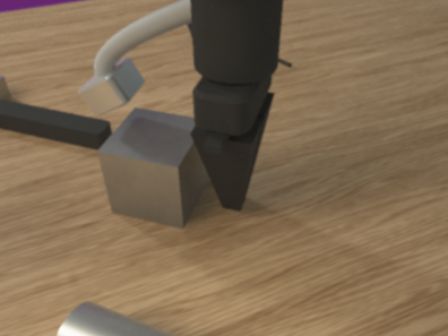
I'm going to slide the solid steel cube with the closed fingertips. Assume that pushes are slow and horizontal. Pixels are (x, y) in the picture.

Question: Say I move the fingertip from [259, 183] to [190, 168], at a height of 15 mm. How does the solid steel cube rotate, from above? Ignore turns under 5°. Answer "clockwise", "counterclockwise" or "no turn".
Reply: counterclockwise
